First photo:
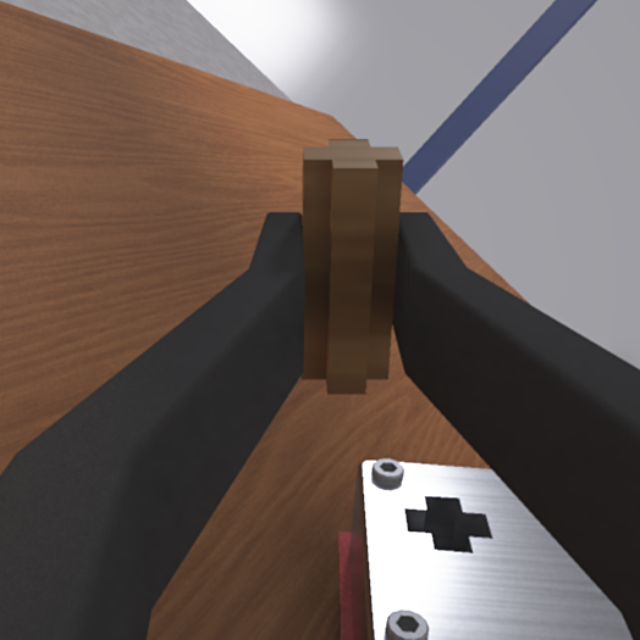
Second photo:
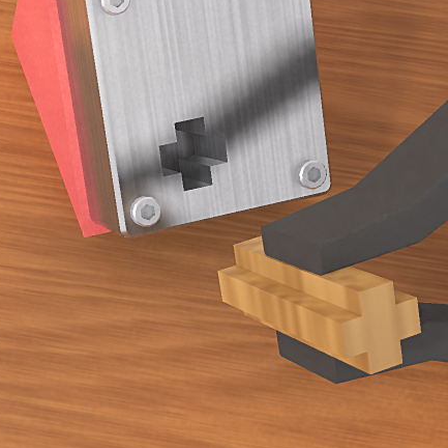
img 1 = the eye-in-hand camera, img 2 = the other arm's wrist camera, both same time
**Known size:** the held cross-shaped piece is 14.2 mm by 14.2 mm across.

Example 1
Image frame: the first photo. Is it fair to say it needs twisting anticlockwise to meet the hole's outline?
No
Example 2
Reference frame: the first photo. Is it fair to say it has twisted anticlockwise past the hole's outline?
Yes
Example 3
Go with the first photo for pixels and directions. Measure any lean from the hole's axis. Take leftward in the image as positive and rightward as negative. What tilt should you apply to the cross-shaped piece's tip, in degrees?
2°
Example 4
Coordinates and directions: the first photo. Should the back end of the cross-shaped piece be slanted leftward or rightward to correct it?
It should be slanted rightward.
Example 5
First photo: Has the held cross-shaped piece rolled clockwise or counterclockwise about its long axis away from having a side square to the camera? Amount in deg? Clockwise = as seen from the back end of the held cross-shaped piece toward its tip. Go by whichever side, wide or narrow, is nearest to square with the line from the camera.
5° counterclockwise
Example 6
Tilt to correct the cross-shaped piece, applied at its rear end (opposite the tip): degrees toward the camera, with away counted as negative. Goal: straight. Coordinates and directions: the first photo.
-5°
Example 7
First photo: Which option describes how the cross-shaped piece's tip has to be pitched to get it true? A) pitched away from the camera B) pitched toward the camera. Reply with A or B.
B
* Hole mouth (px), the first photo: (447, 522)
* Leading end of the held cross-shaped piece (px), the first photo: (343, 369)
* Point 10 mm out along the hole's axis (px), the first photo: (454, 475)
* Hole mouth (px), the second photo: (193, 154)
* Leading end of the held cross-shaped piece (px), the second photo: (252, 275)
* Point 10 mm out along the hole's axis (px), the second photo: (214, 158)
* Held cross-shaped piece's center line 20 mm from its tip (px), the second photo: (316, 301)
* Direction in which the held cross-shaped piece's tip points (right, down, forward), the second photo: [-0.28, -0.19, 0.94]
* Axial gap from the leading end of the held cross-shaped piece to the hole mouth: 27.2 mm
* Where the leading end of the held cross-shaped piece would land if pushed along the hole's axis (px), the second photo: (193, 250)
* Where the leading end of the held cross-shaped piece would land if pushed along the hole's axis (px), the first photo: (331, 503)
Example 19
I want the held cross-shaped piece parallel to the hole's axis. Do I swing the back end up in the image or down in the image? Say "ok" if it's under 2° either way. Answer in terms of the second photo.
ok
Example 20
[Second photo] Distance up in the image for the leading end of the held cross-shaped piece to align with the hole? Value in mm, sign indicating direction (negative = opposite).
19.2
